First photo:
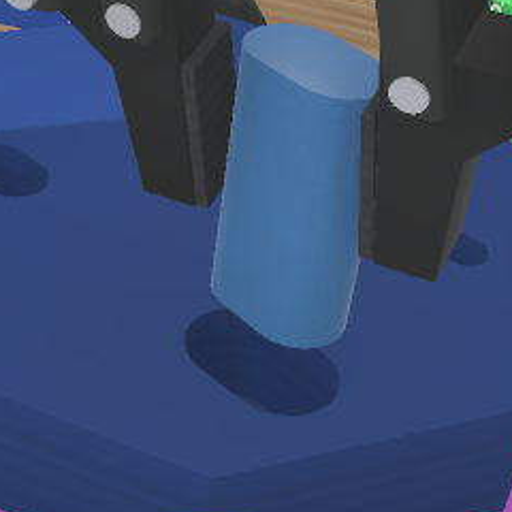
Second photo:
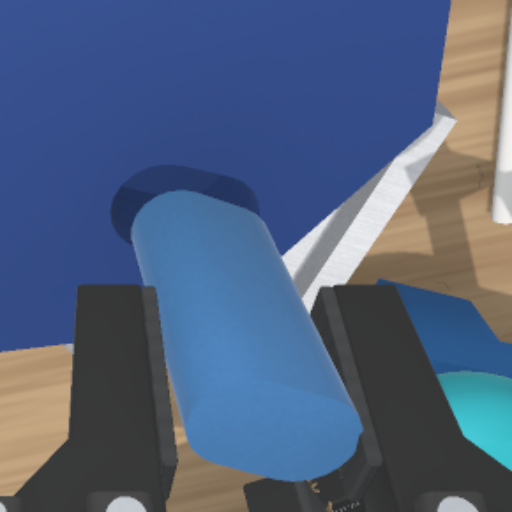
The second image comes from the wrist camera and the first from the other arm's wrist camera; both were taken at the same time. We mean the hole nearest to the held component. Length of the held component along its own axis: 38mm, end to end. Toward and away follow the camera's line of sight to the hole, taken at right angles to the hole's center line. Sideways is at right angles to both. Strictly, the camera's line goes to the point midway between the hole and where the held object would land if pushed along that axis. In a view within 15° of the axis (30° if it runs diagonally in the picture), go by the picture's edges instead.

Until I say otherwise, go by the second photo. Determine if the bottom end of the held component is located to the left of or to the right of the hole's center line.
Right

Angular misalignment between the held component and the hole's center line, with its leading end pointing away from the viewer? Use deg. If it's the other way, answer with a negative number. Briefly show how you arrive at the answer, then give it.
Leading end at [200, 236]
30 mm back along its center line: [255, 381]
If it were straight, that would be at [260, 386]
The difference has a component of 5.7 px toward the viewer
At about 5.6 px/mm, that's 5.7 / 5.6 = 1.0 mm
Its tail end leans asin(1.0 / 30) = 2° that way, so its leading end points away from the viewer
Answer: 2

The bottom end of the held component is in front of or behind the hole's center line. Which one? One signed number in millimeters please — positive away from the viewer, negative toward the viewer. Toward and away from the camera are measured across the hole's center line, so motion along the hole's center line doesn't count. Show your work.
The second photo: leading end at [200, 236], hole at [185, 213]
The first photo: leading end at [277, 302], hole at [261, 359]
Let g be the gap along the axis, d the offset away from the second photo's camera, and s the offset to the right in the second photo
s ≈ 0.9 mm
In the second photo it looks 3.9 mm out along the axis: 0.63 g + 0.77 d = 3.9
In the first photo it looks 8.3 mm out along the axis: 0.76 g - 0.65 d + 0.03 s = 8.3
Solving: g = 9.0 mm, d = -2.3 mm
Answer: -2.3

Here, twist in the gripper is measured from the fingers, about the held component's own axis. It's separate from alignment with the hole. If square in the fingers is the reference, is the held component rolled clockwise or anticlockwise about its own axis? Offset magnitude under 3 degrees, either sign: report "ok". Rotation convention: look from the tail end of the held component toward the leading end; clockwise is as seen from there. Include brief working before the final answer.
Across its leading end, its midline runs from [136, 215] to [261, 255]
Square in the fingers, that would run from [129, 238] to [270, 233]
So it's rolled about 23° clockwise
Answer: Clockwise

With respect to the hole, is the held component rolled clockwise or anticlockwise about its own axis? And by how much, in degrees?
5 degrees clockwise

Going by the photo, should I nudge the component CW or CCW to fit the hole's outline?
Nudge it 5° CCW.
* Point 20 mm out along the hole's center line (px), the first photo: [281, 248]
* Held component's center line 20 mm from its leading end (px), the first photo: [297, 182]
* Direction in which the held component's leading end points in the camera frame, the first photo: [-0.10, 0.82, 0.57]
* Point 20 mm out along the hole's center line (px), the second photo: [218, 297]
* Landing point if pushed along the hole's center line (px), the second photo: [186, 201]
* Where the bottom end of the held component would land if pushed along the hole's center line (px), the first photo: [268, 349]
